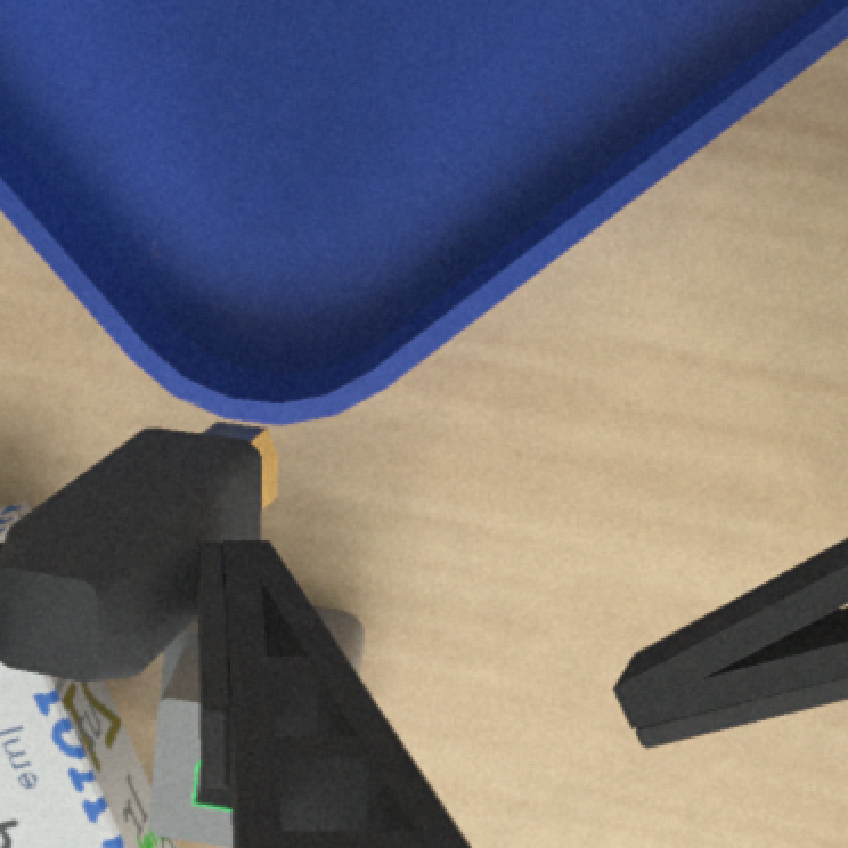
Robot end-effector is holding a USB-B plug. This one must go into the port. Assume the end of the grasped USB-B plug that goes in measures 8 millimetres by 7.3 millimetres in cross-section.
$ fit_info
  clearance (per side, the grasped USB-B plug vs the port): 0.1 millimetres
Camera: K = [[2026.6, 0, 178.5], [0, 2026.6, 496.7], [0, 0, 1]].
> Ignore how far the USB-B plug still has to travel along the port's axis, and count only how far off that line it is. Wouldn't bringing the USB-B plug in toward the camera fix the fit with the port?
No
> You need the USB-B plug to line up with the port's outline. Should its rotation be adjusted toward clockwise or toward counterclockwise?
It should be adjusted toward clockwise.
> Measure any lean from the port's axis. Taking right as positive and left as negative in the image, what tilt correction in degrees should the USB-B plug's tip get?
-11°
